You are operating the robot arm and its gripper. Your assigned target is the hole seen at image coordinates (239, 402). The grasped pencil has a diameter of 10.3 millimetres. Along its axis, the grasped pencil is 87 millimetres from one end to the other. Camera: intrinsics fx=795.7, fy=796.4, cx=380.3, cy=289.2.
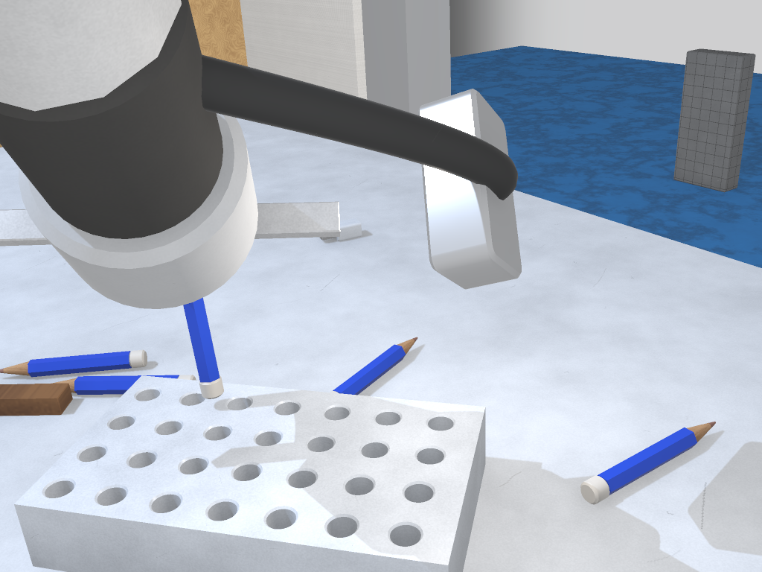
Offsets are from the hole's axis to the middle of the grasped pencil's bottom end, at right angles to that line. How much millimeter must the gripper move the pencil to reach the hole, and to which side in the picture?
11.1 mm to the right

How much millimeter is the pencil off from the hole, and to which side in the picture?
11.1 mm to the left

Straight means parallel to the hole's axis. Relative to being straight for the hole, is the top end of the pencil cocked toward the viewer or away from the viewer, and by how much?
Away from the viewer, 5.4°

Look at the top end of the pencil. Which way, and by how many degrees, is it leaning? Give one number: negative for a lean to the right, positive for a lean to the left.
+2.7°
